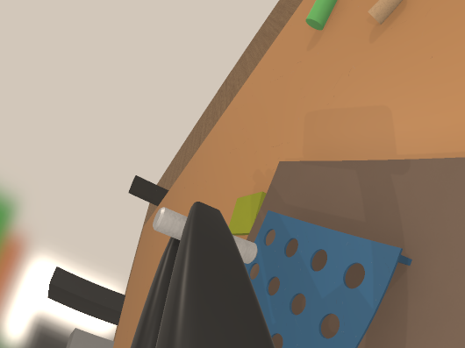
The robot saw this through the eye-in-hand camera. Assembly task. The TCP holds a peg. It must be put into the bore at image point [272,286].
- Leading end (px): (252, 253)
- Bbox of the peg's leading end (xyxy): [246, 245, 257, 262]
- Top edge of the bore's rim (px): (276, 276)
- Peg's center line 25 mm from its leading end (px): (210, 238)
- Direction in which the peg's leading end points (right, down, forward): [0.86, 0.45, 0.23]
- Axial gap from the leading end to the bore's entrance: 25.7 mm
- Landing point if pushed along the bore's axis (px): (288, 265)
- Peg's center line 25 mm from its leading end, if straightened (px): (210, 238)
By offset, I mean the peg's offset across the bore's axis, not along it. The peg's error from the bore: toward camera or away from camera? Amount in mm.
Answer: Toward camera, 7.3 mm.
